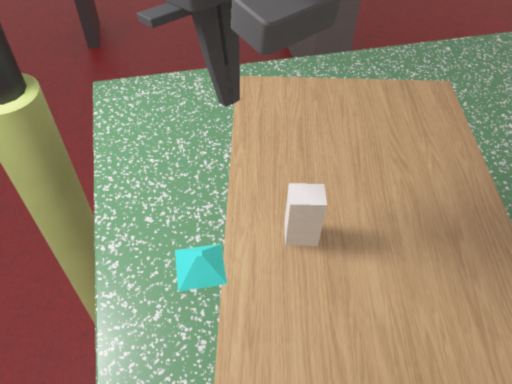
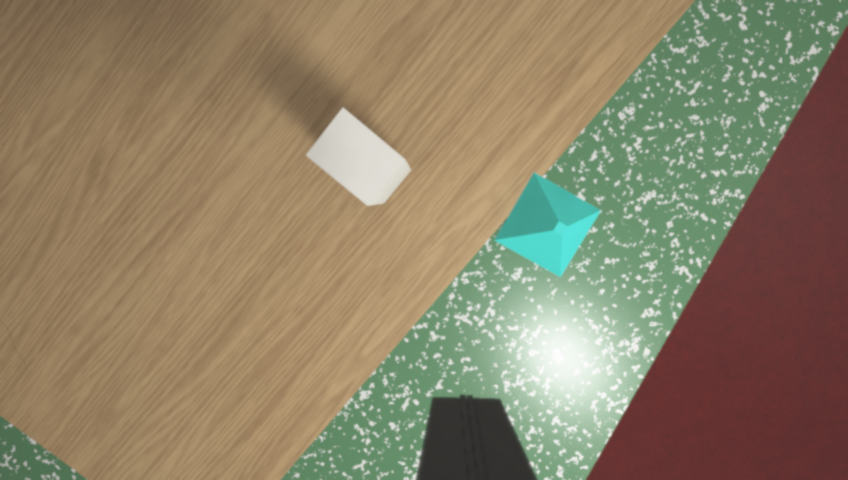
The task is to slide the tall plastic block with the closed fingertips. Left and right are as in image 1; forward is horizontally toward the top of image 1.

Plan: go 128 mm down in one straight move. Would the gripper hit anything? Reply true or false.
false
